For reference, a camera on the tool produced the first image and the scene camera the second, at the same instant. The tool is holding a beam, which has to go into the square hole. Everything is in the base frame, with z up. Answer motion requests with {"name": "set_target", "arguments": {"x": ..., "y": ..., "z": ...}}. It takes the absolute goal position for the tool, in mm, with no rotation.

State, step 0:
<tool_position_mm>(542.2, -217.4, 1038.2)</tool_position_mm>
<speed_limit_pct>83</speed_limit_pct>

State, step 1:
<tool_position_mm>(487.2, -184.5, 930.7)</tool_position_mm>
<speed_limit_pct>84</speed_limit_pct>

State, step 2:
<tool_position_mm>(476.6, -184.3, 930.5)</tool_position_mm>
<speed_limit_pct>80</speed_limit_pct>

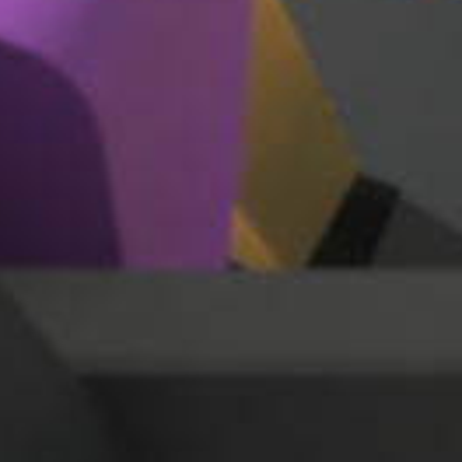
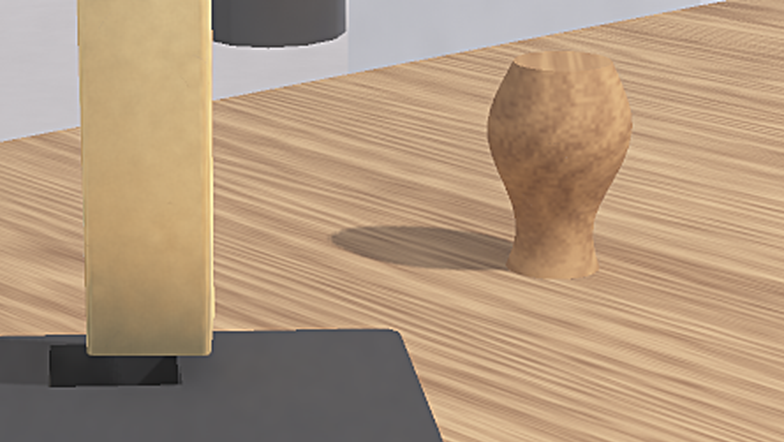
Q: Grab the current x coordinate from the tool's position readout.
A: 476.6
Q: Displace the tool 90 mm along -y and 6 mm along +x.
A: {"name": "set_target", "arguments": {"x": 482.6, "y": -274.3, "z": 930.5}}
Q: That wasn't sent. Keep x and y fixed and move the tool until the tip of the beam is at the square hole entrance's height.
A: {"name": "set_target", "arguments": {"x": 476.6, "y": -184.3, "z": 924.4}}
